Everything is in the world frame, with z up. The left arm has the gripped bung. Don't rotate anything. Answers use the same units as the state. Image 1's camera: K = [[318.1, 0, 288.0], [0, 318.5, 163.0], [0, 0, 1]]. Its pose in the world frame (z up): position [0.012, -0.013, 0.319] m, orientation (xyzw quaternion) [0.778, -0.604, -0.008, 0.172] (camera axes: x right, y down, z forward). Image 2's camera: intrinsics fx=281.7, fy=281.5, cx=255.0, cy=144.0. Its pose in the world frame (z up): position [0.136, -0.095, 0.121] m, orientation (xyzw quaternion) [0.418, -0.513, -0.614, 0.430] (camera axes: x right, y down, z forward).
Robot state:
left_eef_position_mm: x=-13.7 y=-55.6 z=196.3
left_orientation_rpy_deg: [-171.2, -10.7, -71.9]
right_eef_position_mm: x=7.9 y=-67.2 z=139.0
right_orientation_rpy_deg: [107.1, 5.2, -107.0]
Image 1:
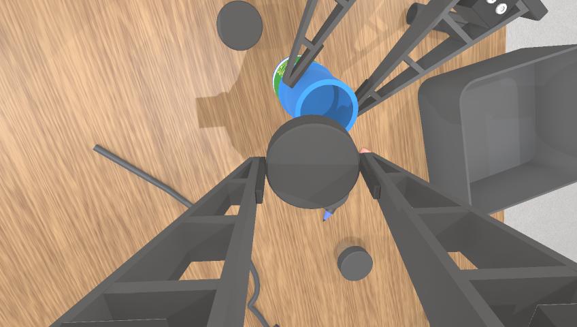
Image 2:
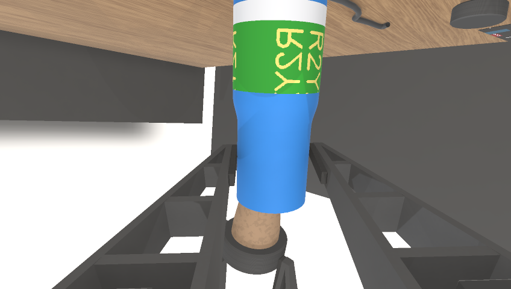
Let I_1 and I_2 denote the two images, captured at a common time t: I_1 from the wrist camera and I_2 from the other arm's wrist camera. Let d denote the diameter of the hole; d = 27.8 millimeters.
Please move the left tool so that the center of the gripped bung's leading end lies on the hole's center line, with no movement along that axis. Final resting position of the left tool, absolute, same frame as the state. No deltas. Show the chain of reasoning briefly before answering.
Now at x=-13.7 y=-55.6 z=196.3
Move by x=12.9 y=-8.4 z=2.0
x: -13.7 + 12.9 = -0.8
y: -55.6 - 8.4 = -64.0
z: 196.3 + 2.0 = 198.3
Answer: x=-0.8 y=-64.0 z=198.3
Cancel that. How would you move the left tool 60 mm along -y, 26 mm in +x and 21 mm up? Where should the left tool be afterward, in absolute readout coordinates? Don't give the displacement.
x=12.3 y=-115.6 z=217.3
